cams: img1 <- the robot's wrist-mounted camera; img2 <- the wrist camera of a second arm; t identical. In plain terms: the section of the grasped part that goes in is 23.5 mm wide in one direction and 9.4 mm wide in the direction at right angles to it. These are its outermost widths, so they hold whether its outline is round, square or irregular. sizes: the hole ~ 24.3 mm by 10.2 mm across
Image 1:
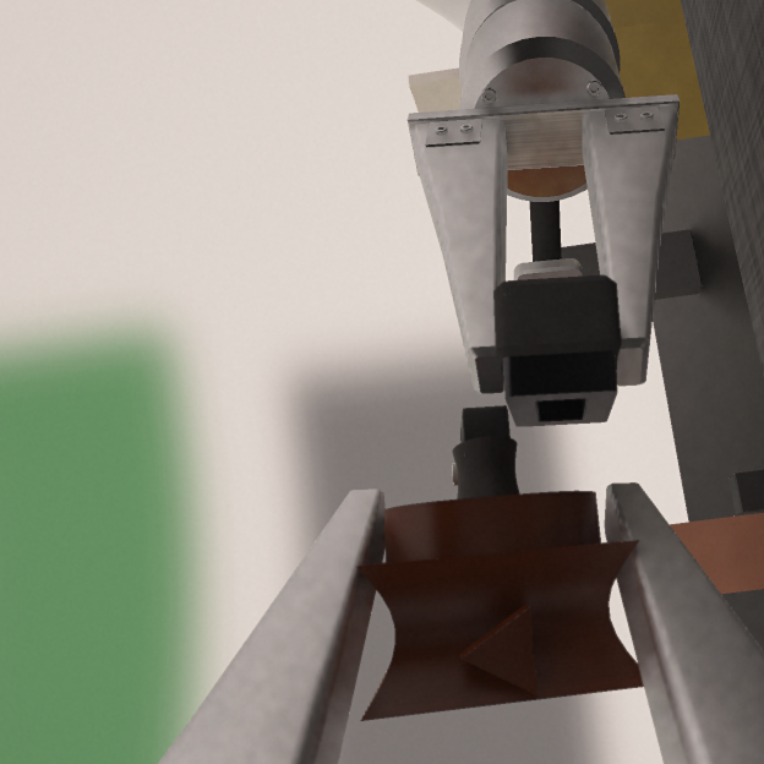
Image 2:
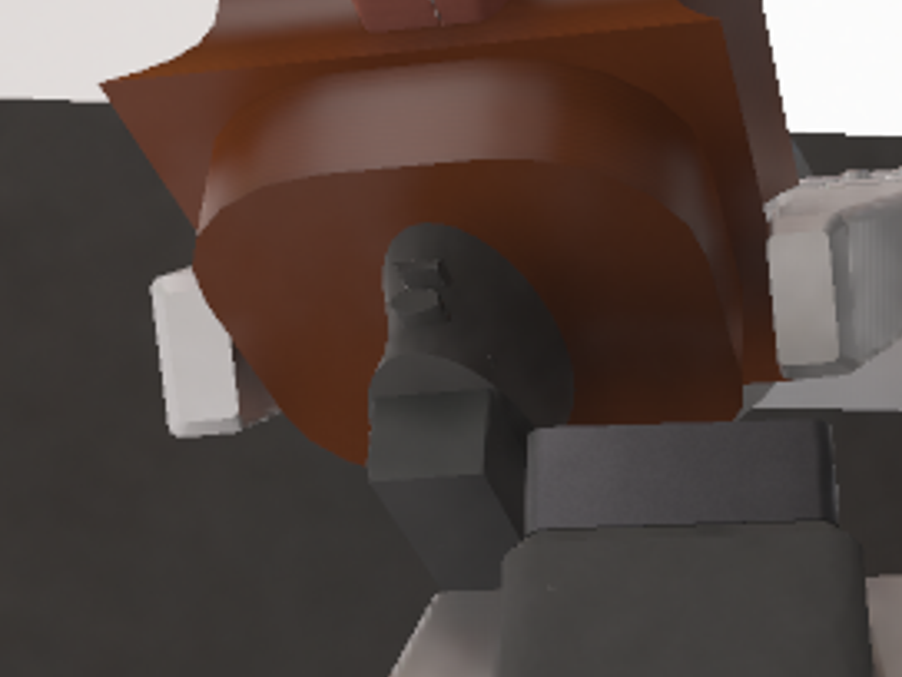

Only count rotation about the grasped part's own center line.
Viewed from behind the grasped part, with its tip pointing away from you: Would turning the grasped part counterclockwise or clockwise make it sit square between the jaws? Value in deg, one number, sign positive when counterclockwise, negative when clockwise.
4
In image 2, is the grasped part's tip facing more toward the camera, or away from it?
toward
